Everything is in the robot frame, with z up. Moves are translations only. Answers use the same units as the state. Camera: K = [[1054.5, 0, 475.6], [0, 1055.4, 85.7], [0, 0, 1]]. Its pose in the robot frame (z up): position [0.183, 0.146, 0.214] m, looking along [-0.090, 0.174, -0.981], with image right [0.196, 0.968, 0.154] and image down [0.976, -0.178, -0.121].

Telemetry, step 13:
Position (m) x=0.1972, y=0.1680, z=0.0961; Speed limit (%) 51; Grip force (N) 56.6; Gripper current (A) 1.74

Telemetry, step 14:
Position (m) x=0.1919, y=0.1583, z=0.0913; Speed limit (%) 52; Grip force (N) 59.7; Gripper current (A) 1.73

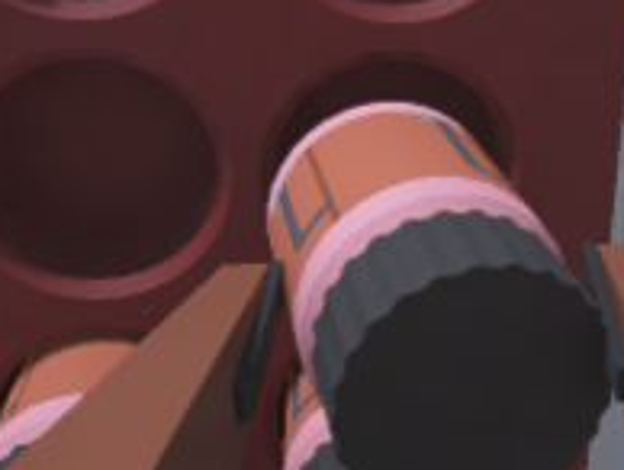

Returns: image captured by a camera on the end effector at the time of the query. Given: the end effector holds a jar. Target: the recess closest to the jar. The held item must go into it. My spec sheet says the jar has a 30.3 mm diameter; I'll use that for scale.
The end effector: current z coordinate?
0.0913 m
